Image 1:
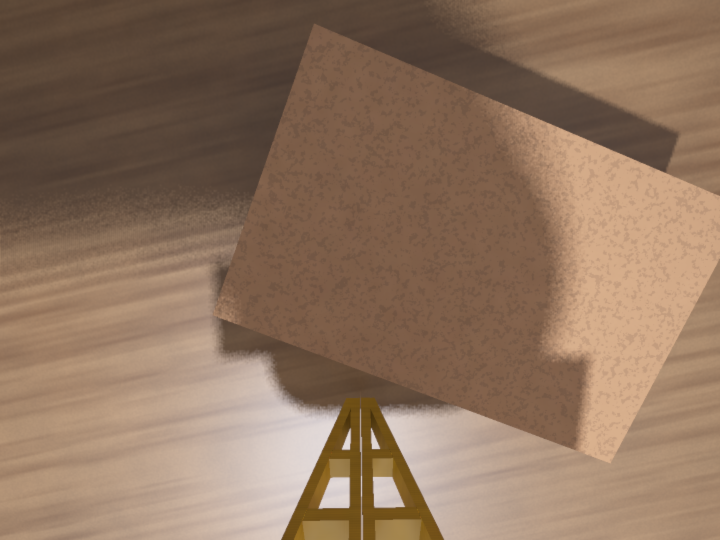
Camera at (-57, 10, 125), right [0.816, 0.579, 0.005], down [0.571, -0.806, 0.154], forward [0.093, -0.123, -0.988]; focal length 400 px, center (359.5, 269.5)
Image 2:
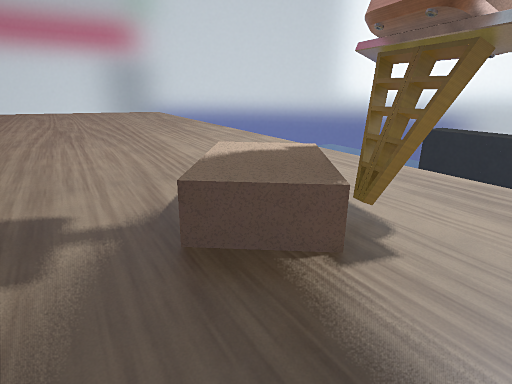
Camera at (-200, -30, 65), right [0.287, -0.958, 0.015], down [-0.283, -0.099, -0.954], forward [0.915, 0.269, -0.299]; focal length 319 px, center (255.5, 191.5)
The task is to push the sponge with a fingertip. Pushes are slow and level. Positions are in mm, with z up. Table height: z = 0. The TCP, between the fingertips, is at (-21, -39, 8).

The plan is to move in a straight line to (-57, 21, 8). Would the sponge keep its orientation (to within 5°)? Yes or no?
No
